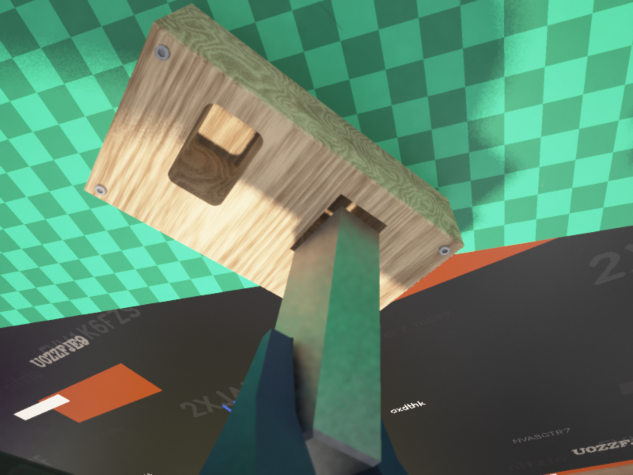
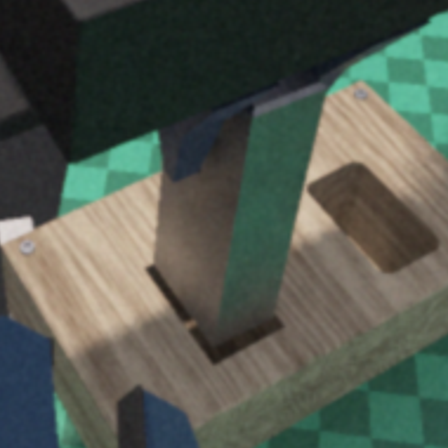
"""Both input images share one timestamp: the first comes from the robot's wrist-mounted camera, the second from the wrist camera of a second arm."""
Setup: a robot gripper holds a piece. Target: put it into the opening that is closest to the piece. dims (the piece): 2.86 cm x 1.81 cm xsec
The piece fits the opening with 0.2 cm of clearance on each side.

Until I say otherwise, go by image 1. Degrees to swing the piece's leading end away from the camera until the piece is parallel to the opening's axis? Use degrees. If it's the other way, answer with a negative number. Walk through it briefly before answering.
If it were straight, the piece would be seen about 38° from end-on
It's seen about 39° from end-on
Its back end leans 39 - 38 = 1° away from the camera, so its leading end points towards the camera
So: 1
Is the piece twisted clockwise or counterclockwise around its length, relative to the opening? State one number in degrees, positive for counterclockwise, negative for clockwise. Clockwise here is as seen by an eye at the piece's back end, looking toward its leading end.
-1
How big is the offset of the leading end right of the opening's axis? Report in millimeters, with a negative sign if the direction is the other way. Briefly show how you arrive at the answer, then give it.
Leading end at (335, 240), opening at (336, 237)
Gap along the axis ≈ 0.9 mm
Pushed straight in, it lands at (335, 239)
Its miss has a component of 1.0 px left
Scale that way ≈ 2.62 px/mm
Offset = 1.0 / 2.62 = 0.4 mm
So: -0.4
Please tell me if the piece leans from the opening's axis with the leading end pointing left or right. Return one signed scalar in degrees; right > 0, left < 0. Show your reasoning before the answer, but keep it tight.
Leading end at (335, 240)
50 mm back along its center line: (321, 350)
If it were straight, that would be at (330, 350)
The difference has a component of 9.2 px left
At about 3.56 px/mm, that's 9.2 / 3.56 = 2.6 mm
Its back end leans asin(2.6 / 50) = 3° that way, so its leading end points right
So: 3
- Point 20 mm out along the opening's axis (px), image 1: (335, 273)
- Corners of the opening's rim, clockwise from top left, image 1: (340, 193), (387, 225), (333, 275), (289, 248)
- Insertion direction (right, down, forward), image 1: [0.07, -0.61, 0.79]
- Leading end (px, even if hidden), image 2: (211, 292)
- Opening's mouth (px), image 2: (212, 296)
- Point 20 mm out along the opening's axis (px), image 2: (219, 251)
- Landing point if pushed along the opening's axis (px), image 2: (210, 294)
